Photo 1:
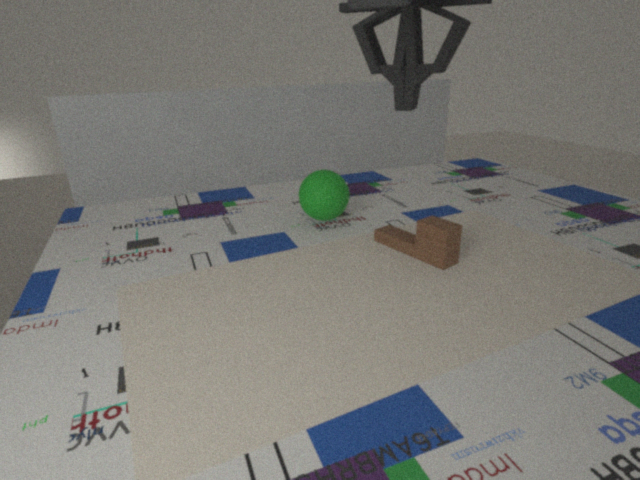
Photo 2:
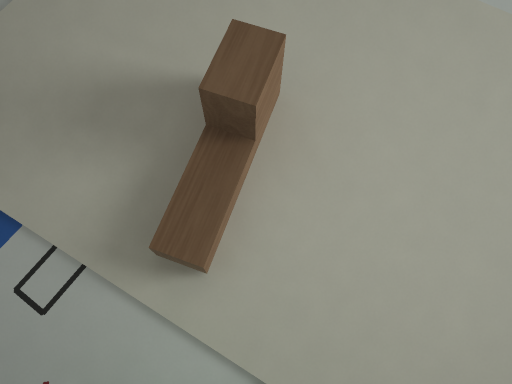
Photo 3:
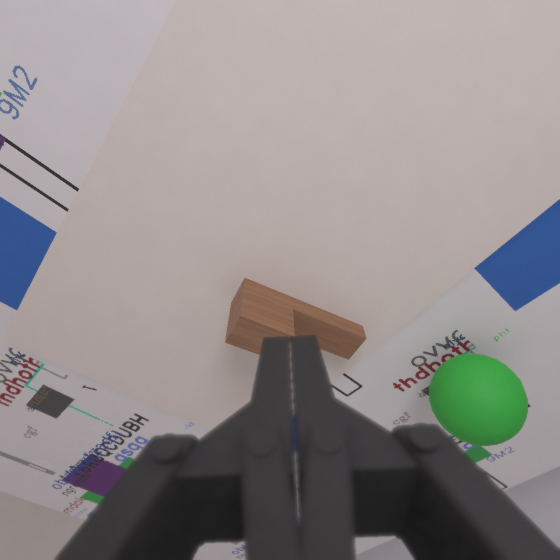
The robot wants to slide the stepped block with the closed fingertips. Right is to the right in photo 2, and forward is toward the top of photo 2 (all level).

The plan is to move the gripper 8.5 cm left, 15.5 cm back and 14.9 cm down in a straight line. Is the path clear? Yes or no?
Yes
